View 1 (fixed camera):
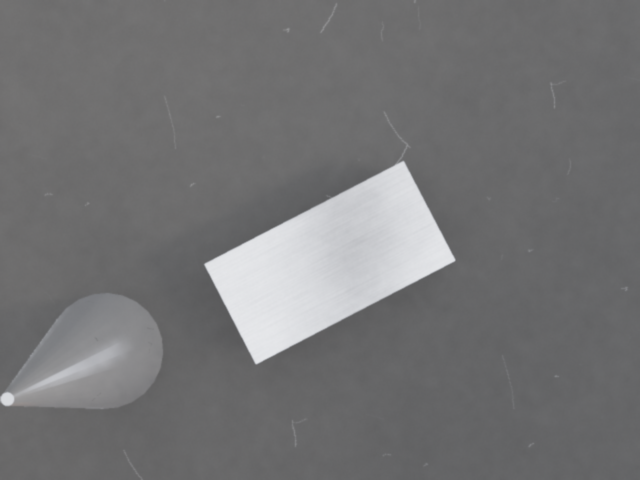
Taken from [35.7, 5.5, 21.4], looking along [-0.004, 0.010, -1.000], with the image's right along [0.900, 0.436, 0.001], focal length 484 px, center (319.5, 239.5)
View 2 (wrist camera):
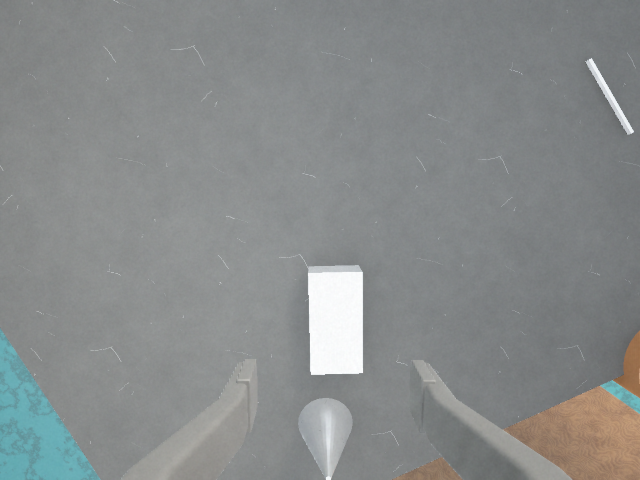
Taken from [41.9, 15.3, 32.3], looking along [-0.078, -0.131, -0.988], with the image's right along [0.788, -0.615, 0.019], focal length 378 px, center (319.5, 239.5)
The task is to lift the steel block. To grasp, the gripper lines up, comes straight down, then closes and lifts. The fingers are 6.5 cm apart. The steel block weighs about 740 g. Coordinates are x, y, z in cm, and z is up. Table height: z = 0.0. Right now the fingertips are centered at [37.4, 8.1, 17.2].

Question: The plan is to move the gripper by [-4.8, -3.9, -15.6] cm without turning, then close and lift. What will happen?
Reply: A finger hits the steel block on the way in.
